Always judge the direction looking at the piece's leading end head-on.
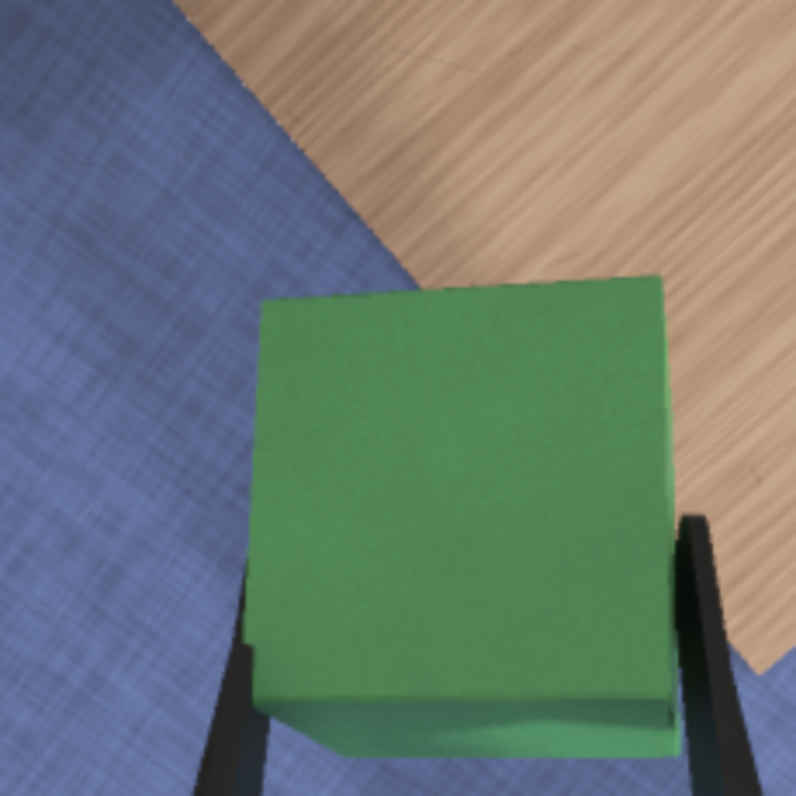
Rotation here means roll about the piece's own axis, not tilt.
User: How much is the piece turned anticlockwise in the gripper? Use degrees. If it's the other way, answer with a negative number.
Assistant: -10
